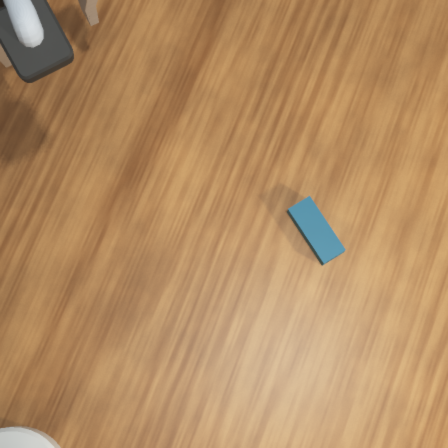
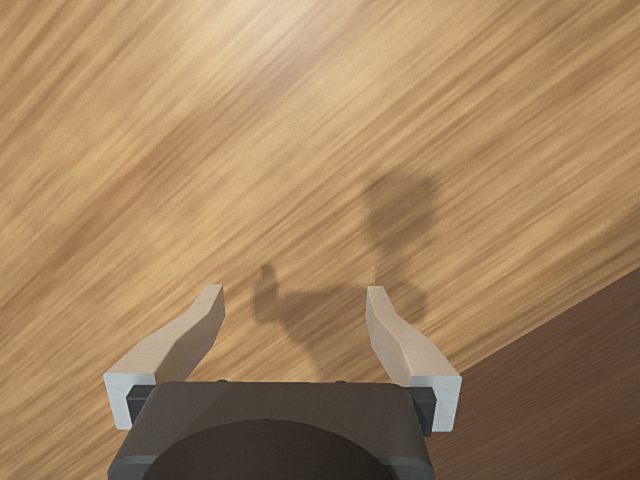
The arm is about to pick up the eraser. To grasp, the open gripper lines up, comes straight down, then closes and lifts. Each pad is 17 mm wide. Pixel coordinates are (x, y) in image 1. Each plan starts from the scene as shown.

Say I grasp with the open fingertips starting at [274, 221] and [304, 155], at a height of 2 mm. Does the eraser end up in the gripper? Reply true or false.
false

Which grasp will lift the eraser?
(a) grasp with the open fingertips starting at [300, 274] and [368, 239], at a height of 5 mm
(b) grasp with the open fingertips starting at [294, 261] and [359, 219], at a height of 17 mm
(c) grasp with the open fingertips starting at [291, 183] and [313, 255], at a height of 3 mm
(a)

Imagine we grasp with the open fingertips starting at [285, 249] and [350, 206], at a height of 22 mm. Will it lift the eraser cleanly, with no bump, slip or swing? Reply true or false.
false

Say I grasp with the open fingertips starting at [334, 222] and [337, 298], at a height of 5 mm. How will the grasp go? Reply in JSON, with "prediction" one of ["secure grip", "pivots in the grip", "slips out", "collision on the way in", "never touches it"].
{"prediction": "collision on the way in"}

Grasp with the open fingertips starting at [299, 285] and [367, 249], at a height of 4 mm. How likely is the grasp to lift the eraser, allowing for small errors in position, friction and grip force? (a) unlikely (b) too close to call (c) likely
b
